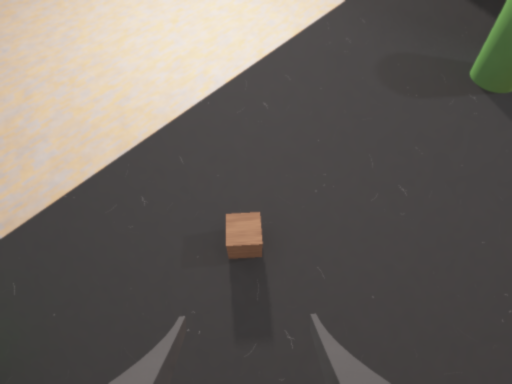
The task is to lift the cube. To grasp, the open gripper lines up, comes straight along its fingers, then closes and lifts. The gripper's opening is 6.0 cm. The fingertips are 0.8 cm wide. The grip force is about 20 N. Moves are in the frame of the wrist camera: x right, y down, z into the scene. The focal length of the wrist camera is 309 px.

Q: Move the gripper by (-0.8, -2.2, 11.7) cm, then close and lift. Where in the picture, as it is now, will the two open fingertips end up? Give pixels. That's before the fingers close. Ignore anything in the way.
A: (207, 239) and (277, 238)

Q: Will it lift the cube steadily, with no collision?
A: Yes

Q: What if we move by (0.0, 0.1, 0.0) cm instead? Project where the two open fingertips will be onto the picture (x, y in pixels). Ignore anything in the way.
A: (186, 325) and (309, 322)

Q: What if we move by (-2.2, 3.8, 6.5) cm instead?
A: (175, 338) and (262, 336)
